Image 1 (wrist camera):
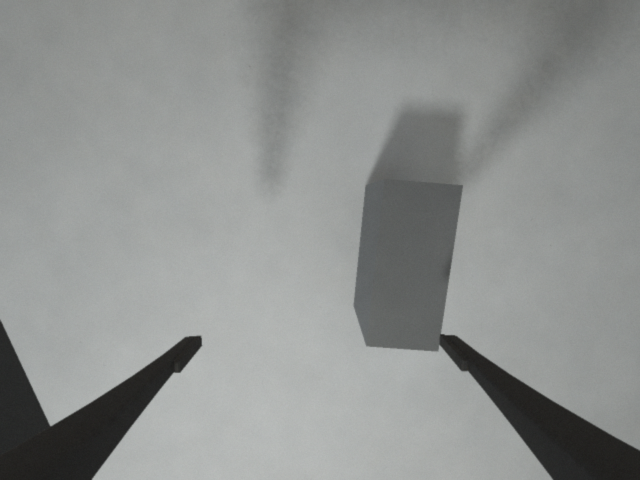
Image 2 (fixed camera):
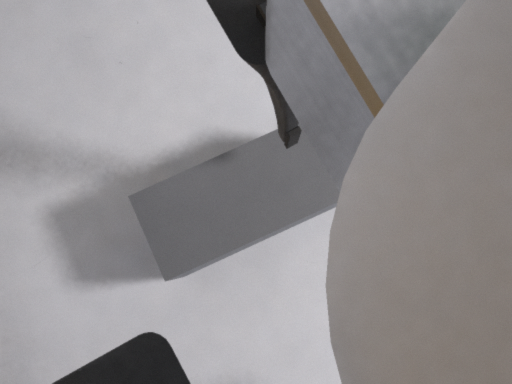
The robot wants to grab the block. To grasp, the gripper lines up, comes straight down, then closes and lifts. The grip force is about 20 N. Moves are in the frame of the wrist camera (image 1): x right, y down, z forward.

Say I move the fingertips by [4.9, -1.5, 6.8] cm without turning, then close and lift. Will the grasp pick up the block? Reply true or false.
true

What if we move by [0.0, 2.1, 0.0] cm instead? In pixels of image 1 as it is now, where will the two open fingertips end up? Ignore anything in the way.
[202, 386] and [439, 385]

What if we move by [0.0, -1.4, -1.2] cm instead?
[190, 318] and [451, 316]
